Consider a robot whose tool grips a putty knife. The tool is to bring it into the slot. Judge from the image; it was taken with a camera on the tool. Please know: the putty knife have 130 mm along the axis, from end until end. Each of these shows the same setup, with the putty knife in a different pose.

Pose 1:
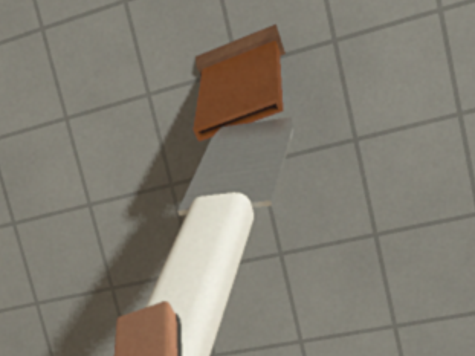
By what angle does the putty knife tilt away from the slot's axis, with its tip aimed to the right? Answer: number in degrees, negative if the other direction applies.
10

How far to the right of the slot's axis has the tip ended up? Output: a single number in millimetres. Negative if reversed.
6

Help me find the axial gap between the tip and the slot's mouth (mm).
2 mm

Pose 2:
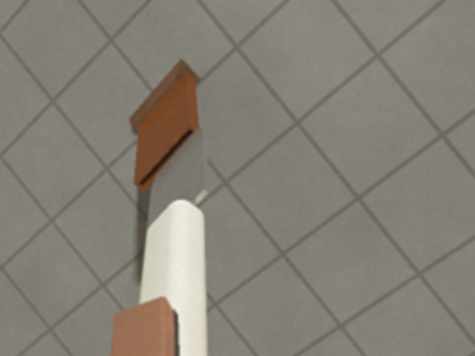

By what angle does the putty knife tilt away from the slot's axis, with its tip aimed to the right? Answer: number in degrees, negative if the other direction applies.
1

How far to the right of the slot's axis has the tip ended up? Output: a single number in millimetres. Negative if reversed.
5

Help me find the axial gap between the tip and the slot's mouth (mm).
3 mm

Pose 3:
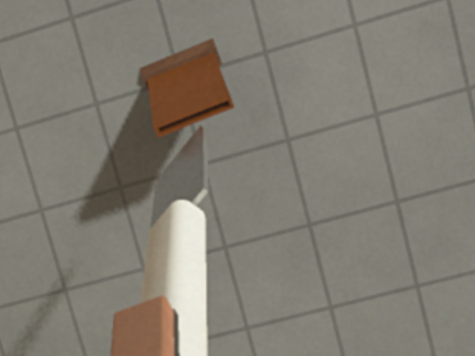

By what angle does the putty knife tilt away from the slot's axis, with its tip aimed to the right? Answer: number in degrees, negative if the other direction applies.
5

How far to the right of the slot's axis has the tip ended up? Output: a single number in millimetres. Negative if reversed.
-7

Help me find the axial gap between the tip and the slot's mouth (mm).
24 mm

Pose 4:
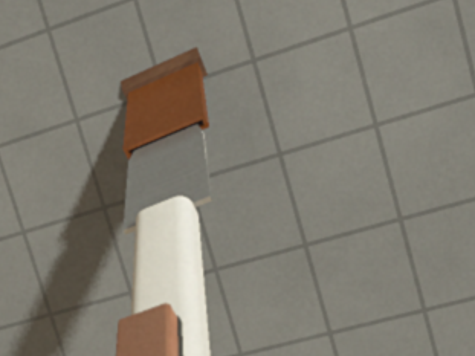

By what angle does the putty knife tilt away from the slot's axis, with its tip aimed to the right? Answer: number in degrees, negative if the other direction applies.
0

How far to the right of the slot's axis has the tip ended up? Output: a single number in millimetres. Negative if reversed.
0

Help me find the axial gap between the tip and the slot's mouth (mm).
0 mm

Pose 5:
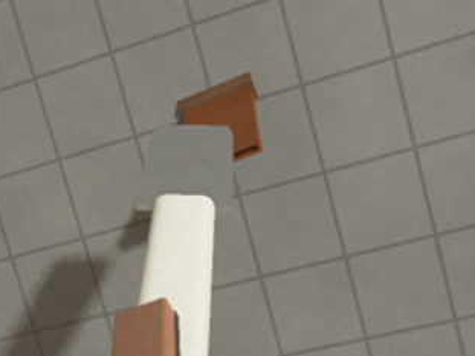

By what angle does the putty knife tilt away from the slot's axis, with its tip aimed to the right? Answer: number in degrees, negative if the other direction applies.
3

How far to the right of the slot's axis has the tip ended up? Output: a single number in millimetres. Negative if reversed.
-10

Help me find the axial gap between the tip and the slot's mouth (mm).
19 mm

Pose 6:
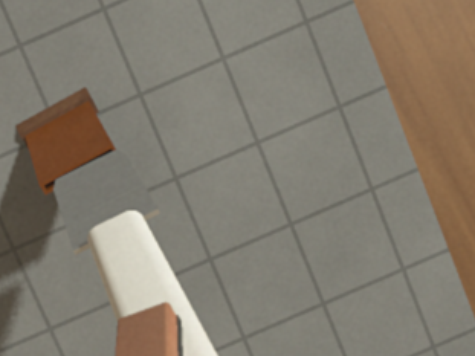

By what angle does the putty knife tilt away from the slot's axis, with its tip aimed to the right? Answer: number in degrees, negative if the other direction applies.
0

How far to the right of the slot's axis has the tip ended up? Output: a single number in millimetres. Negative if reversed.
3

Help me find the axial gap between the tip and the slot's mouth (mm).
10 mm

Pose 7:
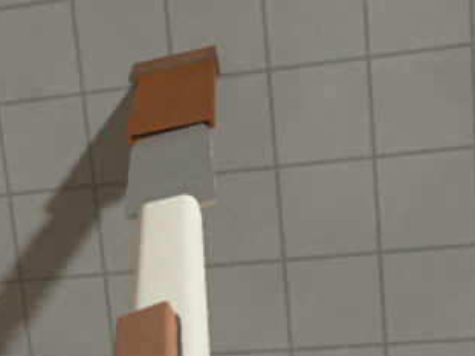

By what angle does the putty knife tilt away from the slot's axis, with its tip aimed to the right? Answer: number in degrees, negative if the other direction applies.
-3

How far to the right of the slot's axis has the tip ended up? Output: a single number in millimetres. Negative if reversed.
0

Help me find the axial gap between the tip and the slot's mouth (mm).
2 mm

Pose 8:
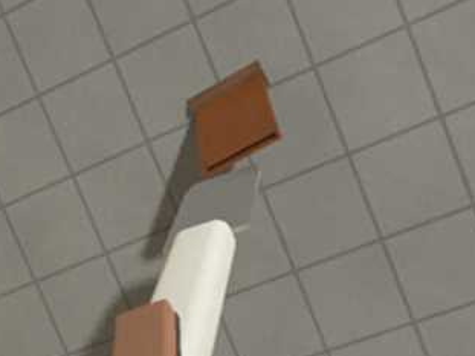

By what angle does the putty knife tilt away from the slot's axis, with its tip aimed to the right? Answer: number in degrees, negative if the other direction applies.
9

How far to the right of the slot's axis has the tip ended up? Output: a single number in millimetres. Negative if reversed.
-7

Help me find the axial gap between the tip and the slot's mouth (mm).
11 mm
